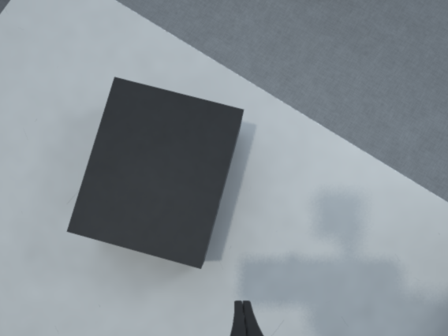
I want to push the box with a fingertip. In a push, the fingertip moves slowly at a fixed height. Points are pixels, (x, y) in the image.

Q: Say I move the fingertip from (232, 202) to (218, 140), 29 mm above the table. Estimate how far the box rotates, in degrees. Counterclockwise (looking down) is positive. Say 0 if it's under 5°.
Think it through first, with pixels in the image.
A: In the image, it goes mostly up.
The center of mass is at (162, 175).
The push's line passes right of the center of mass.
Pushing up, right of the center of mass, turns it counterclockwise.
Answer: 15
